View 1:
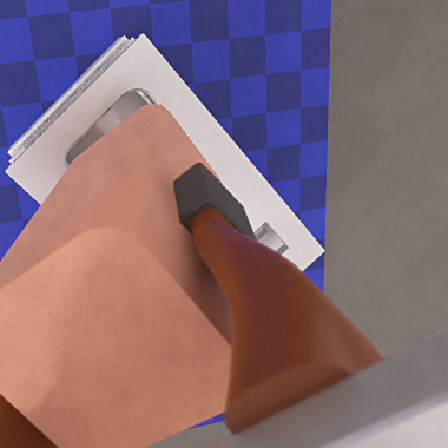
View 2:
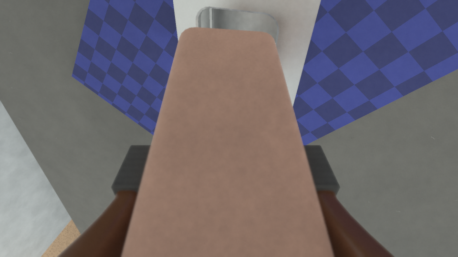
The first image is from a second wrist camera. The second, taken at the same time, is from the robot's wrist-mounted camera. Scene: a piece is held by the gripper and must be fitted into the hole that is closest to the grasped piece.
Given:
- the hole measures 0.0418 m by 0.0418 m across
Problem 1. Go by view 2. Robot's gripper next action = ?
Swing the piece's tail end 17 deg left and 5 deg toward the top of the picture, pivoting on its leading end. Turn it 4 deg counterclockwise, as seen from its tail end. Move the piece 0.0021 m left and 0.0011 m toward the bottom of the picture. Then guide it straight in.
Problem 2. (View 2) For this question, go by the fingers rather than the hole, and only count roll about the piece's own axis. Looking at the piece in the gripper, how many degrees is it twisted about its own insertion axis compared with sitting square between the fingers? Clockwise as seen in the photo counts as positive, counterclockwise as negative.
4°
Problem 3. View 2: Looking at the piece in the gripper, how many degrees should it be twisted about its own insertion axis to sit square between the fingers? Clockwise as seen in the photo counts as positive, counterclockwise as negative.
-4°
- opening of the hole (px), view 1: (135, 162)
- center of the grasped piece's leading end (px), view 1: (145, 181)
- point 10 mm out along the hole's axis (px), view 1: (140, 167)
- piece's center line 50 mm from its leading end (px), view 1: (127, 252)
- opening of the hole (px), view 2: (234, 52)
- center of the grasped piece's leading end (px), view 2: (225, 71)
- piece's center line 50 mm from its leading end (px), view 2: (225, 160)
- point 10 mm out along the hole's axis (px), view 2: (229, 60)
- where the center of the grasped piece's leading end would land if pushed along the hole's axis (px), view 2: (238, 51)
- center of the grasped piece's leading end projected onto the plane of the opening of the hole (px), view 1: (133, 168)
